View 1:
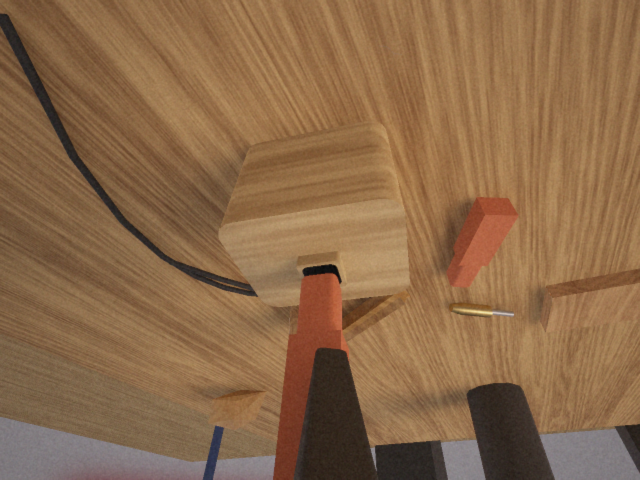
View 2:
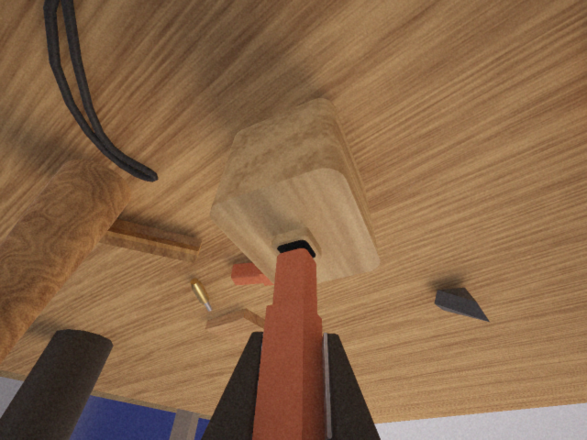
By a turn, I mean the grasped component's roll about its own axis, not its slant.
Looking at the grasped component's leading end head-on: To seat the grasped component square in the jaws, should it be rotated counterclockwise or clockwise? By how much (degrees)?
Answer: 26° counterclockwise
